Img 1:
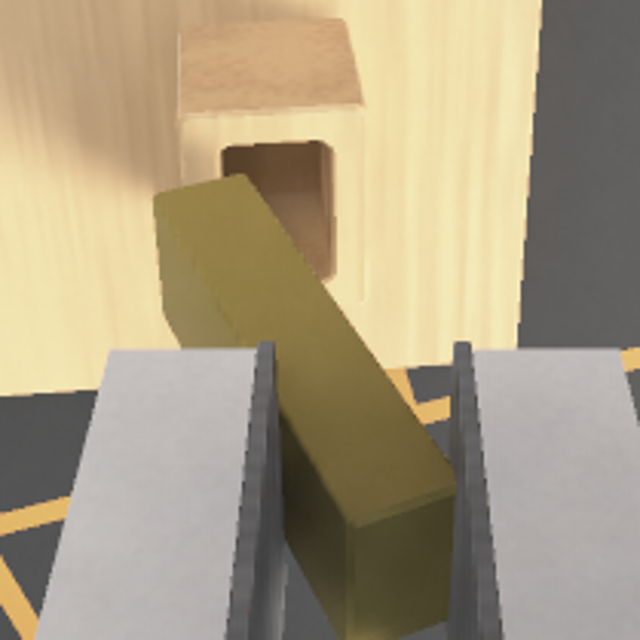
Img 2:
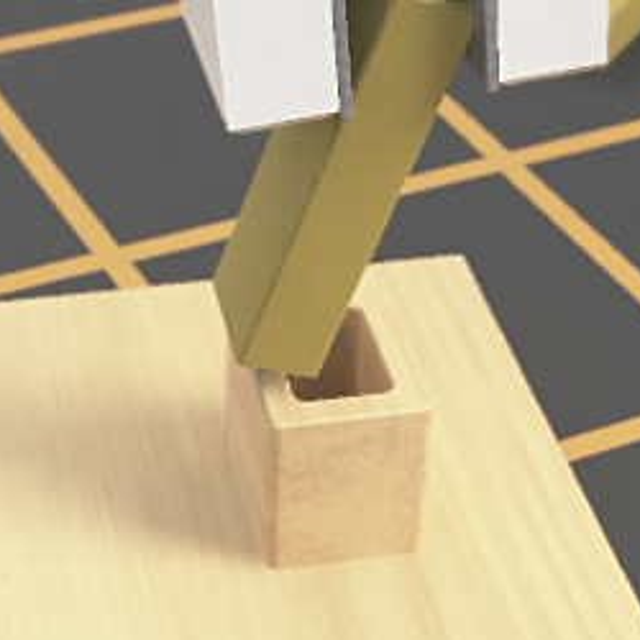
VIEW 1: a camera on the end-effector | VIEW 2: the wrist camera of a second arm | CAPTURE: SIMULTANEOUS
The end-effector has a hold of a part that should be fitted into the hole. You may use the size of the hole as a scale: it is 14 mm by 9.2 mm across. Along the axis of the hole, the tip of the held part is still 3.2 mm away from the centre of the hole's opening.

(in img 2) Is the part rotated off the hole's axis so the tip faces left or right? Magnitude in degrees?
left, 19°
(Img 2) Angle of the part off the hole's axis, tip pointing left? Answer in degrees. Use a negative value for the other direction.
19
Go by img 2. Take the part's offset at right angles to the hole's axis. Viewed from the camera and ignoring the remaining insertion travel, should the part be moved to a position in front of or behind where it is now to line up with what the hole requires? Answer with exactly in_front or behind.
behind
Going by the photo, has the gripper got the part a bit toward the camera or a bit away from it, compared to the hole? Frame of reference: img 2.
A bit toward the camera, 2 mm.
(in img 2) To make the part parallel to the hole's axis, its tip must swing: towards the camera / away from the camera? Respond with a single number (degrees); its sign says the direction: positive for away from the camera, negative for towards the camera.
2
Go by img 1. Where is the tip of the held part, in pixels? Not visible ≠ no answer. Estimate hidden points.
(202, 245)
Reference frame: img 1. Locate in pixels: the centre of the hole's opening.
(277, 217)
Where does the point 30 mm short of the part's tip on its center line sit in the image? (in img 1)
(355, 492)
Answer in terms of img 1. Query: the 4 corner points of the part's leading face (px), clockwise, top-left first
(155, 194), (240, 174), (246, 291), (166, 312)
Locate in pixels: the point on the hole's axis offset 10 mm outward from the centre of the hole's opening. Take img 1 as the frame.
(284, 285)
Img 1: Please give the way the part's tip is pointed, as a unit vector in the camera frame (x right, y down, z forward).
[-0.42, -0.54, 0.73]
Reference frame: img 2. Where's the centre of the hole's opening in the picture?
(328, 351)
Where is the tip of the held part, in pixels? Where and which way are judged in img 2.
(262, 331)
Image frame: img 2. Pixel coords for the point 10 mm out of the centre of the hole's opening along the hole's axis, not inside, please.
(331, 259)
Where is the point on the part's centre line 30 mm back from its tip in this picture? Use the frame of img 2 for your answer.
(385, 44)
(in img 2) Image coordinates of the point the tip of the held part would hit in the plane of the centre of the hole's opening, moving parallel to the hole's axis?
(262, 360)
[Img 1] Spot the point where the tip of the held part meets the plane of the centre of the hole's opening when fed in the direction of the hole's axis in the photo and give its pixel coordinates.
(202, 224)
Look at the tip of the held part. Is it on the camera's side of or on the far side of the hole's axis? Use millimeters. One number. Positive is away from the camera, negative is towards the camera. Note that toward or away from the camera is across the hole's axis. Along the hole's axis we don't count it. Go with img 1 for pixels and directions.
0
